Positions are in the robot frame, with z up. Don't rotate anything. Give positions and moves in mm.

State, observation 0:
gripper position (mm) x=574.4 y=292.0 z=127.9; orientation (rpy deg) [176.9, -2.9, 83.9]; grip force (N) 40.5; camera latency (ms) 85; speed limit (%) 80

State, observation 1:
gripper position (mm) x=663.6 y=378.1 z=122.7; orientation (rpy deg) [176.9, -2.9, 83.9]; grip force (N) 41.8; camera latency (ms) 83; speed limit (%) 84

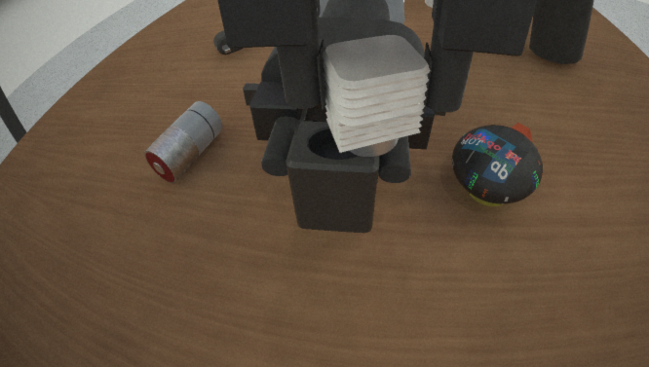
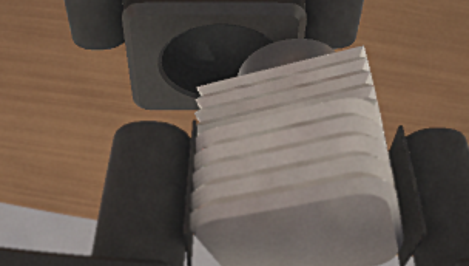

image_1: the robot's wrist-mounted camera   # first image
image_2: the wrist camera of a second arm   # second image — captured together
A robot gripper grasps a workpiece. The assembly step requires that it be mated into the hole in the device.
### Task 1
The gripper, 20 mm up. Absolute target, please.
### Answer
x=663.6 y=378.1 z=142.7
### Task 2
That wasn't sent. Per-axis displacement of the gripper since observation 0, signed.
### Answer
x=89.2 y=86.1 z=-5.2
